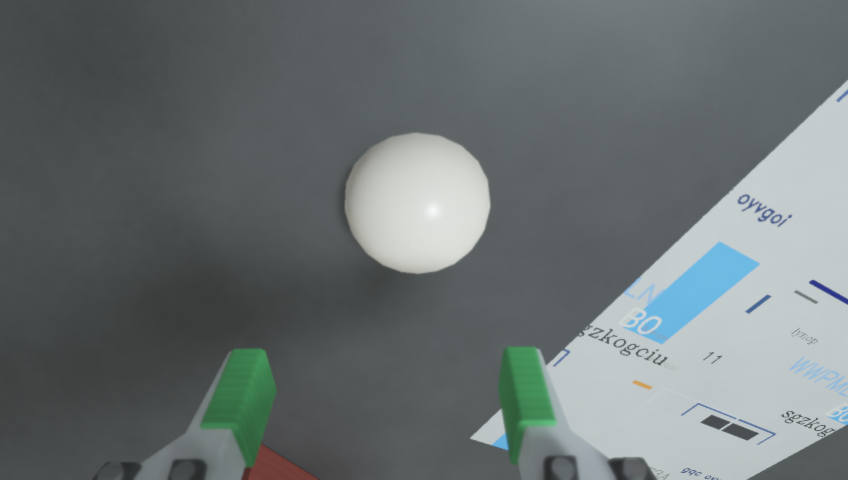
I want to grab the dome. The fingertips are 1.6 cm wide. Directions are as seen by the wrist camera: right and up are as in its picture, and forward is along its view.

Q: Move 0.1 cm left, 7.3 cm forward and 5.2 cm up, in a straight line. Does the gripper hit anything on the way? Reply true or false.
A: true
